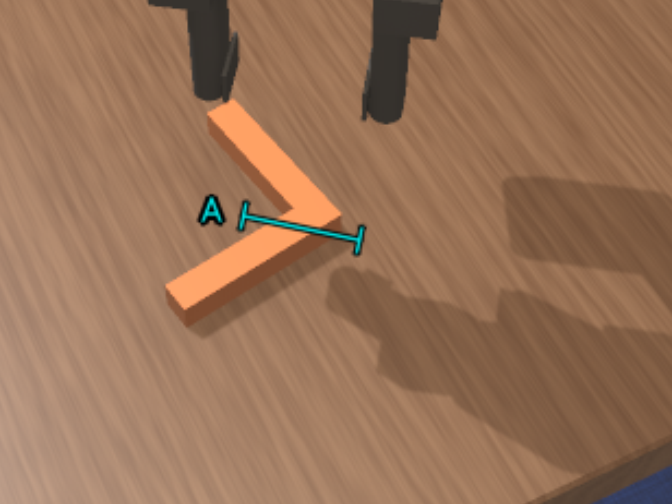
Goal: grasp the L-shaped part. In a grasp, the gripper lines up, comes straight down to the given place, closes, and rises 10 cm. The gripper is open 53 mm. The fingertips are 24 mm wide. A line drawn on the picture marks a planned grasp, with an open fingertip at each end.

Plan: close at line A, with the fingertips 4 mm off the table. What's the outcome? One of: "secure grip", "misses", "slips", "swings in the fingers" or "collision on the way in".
secure grip
